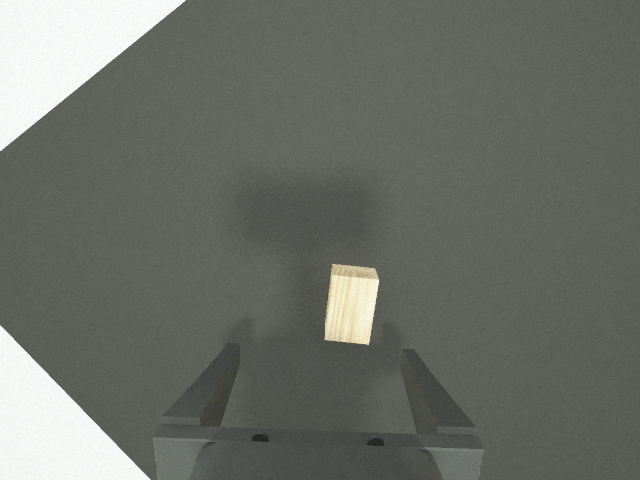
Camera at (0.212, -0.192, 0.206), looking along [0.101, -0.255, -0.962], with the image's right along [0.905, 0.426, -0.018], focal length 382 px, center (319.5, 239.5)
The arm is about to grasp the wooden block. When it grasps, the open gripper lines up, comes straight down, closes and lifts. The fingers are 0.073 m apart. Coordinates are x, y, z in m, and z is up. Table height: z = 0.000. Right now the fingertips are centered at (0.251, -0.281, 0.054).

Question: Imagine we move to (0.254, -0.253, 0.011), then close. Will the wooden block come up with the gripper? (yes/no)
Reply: yes

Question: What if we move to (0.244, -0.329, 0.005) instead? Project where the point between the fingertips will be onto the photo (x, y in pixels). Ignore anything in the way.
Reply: (276, 367)

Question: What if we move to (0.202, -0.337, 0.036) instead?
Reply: (189, 384)

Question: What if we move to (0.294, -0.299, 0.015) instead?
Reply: (376, 370)

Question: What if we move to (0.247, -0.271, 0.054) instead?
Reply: (321, 334)

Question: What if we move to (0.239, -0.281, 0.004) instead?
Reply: (302, 298)

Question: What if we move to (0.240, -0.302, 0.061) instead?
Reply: (276, 391)

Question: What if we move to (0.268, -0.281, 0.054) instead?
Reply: (354, 369)

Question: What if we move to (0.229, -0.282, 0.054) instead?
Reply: (274, 337)
